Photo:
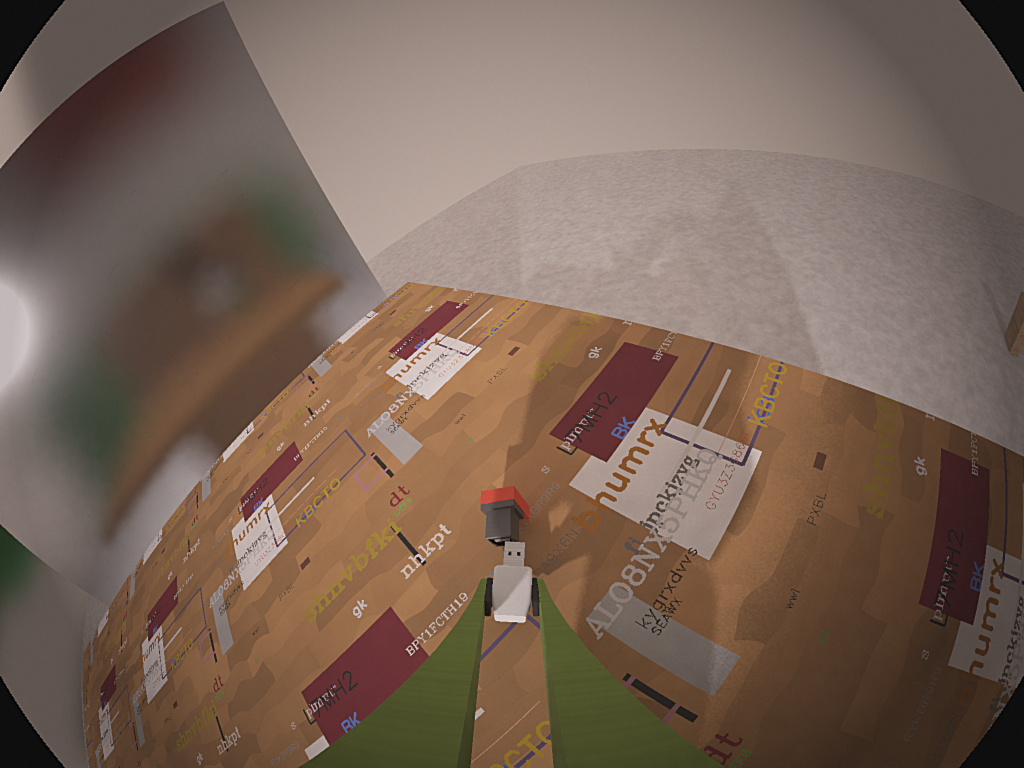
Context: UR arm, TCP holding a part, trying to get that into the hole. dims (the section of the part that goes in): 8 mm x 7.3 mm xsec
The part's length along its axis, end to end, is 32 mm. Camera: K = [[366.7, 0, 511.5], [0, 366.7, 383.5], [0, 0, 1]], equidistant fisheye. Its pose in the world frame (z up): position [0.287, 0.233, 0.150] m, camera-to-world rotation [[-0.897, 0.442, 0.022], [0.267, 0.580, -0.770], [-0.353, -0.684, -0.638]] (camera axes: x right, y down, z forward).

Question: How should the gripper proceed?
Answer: Swing the part's back end 3° to the right and 7° away from the viewer, pivoting on its tip. Turn it 21° anticlockwise, as seen from its back end. Shift the part 5.3 mm to the left and 1.6 mm away from the viewer. Then guide it straight in.
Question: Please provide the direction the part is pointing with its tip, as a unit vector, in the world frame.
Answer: [-0.29, -0.95, -0.13]
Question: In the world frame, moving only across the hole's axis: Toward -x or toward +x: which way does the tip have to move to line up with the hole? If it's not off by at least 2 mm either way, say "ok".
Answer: +x
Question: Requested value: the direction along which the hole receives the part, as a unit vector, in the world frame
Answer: [-0.30, -0.96, 0.00]
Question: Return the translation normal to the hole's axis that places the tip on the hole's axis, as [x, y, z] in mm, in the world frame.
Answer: [5.3, -1.6, 0.4]
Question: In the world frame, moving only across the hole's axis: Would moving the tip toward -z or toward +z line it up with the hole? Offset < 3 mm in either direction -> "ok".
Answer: ok
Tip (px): x=515, y=545
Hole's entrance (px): x=502, y=541
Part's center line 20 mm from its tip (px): x=512, y=589
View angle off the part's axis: 61°
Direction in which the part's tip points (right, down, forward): [0.06, -0.59, 0.81]
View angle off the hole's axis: 68°
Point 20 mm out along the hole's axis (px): x=501, y=586
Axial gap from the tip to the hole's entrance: 2.3 mm
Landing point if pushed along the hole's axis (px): x=515, y=540
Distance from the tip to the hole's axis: 5.5 mm
